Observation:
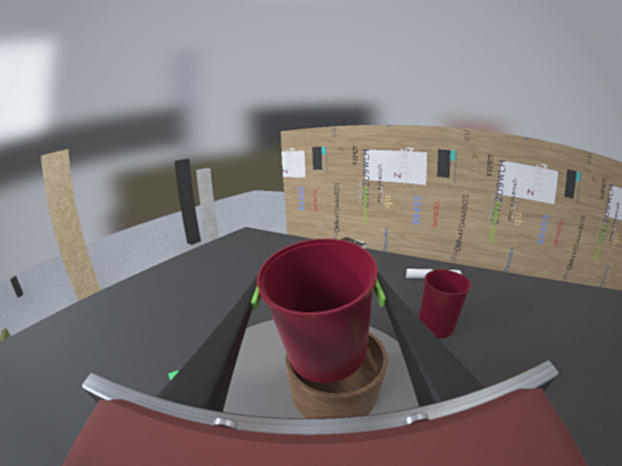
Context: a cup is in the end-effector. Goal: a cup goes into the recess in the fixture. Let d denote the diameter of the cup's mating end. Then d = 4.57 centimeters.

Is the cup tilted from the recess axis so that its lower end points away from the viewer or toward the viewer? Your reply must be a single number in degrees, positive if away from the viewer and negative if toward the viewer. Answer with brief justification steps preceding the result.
If it were straight, the cup would be seen about 43° from end-on
It's seen about 34° from end-on
Its rear end leans 43 - 34 = 9° toward the viewer, so its lower end points away from the viewer
Answer: 9
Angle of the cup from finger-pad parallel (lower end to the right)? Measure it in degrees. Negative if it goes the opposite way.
5
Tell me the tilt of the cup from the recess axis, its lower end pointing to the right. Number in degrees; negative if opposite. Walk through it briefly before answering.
Lower end at [327, 348]
50 mm back along its center line: [318, 286]
If it were straight, that would be at [327, 275]
The difference has a component of 7.9 px to the left
At about 2.18 px/mm, that's 7.9 / 2.18 = 3.6 mm
Its rear end leans asin(3.6 / 50) = 4° that way, so its lower end points to the right
Answer: 4
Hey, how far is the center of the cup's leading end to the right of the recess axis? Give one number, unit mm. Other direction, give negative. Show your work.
Lower end at [327, 348], recess at [336, 355]
Gap along the axis ≈ 6.1 mm
Pushed straight in, it lands at [327, 355]
Its miss has a component of 9.3 px to the left
Scale that way ≈ 1.68 px/mm
Offset = 9.3 / 1.68 = 5.5 mm
Answer: -5.5
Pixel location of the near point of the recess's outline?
[336, 393]
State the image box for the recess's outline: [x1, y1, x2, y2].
[289, 325, 383, 393]
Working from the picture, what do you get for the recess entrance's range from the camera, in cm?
15.2 cm
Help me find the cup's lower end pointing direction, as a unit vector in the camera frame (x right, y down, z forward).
[0.12, 0.87, 0.48]
